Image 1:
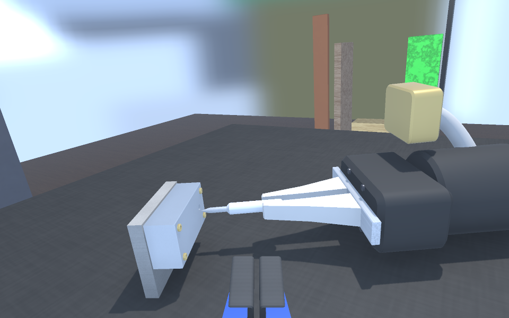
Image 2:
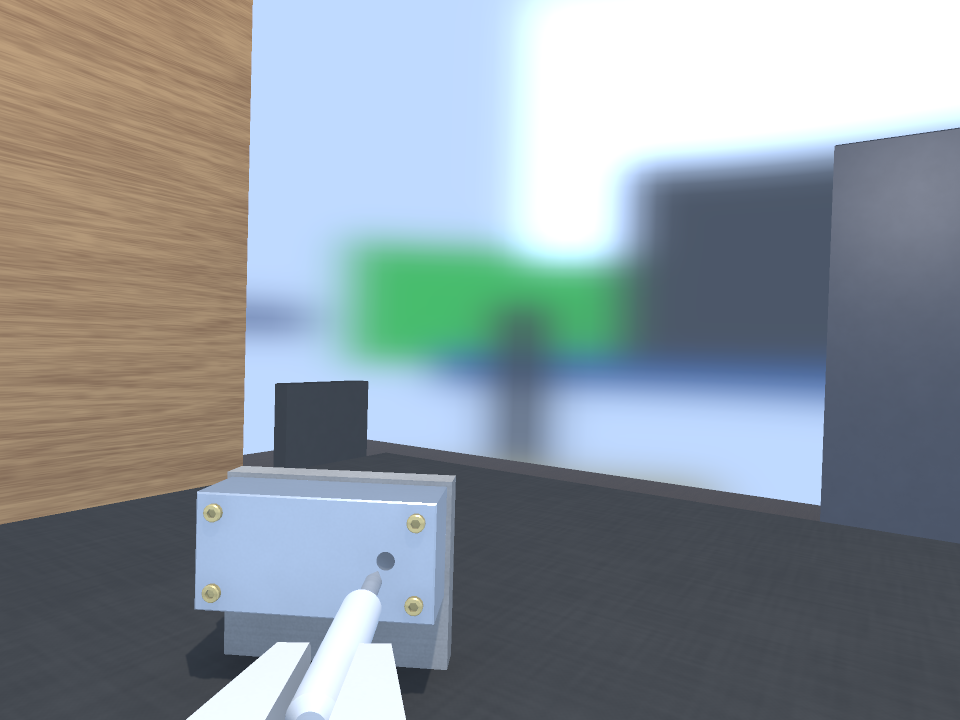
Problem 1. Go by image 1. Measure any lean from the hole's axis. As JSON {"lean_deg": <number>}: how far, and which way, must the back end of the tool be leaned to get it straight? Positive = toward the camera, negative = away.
{"lean_deg": 4.7}
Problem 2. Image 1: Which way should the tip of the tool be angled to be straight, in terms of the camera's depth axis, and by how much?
Away from the camera, 4.7°
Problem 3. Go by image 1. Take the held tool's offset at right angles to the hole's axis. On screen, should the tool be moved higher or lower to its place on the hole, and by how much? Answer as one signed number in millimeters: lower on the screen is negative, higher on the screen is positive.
+3 mm
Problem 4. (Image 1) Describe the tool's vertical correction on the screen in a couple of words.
Move it up
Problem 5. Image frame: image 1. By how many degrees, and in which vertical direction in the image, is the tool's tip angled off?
2.4° down
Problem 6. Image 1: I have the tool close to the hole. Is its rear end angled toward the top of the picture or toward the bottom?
Top
